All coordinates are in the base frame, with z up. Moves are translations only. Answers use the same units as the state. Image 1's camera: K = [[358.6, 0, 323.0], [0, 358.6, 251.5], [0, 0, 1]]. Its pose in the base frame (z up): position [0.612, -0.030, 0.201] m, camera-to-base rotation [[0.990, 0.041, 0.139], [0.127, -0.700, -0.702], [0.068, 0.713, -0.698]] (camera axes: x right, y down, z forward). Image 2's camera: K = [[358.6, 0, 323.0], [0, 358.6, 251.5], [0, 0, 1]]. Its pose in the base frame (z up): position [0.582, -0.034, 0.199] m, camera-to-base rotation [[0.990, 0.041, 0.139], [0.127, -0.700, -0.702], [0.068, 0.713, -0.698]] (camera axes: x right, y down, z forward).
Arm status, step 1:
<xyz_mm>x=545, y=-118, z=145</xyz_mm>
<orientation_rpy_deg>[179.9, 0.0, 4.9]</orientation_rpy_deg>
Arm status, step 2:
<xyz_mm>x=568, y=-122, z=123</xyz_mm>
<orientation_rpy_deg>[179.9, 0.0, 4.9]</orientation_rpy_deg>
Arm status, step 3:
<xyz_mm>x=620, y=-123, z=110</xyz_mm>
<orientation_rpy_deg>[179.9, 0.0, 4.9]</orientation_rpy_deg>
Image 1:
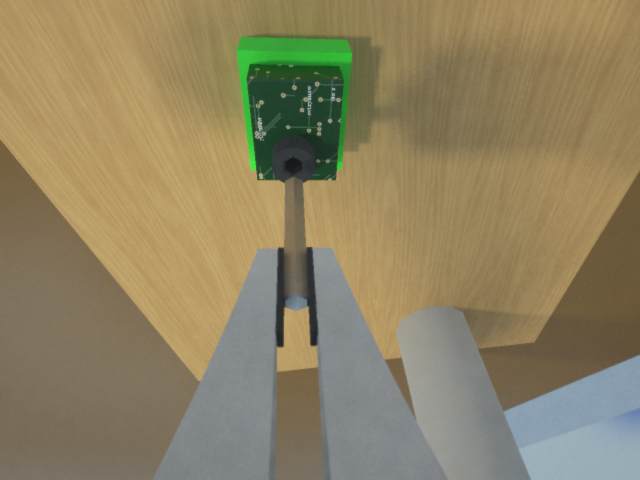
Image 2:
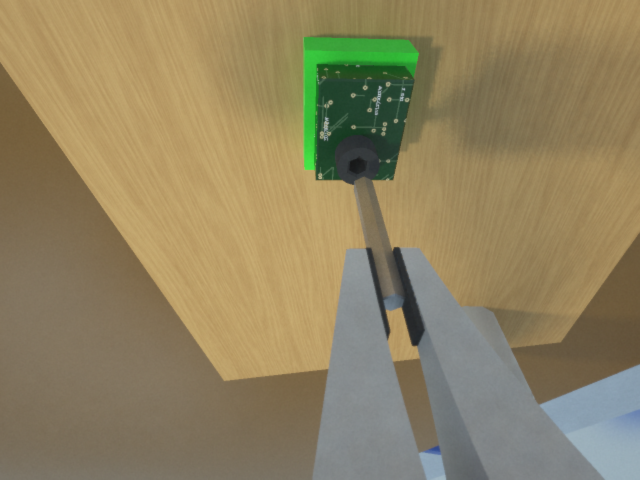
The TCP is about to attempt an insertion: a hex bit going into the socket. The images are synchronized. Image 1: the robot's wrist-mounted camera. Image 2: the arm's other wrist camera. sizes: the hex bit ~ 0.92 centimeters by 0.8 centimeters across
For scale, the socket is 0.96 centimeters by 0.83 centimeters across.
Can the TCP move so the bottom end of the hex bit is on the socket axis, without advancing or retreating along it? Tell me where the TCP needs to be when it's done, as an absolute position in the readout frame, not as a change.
x=620, y=-123, z=110

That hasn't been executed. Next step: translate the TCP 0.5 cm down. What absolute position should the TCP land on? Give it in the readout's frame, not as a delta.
x=620, y=-123, z=105

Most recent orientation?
[179.9, 0.0, 4.9]
